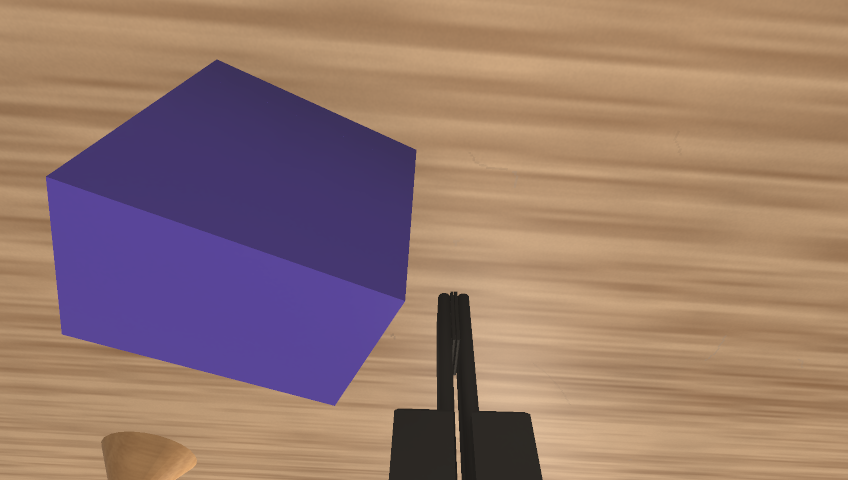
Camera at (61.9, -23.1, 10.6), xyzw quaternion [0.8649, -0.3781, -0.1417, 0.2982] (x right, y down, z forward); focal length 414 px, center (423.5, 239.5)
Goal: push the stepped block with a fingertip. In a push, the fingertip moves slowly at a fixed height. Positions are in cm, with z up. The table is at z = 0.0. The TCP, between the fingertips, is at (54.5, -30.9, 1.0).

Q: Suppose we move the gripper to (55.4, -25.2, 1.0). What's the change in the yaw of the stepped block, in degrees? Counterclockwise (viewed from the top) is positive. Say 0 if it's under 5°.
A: 27

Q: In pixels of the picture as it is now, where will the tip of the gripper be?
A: (331, 198)
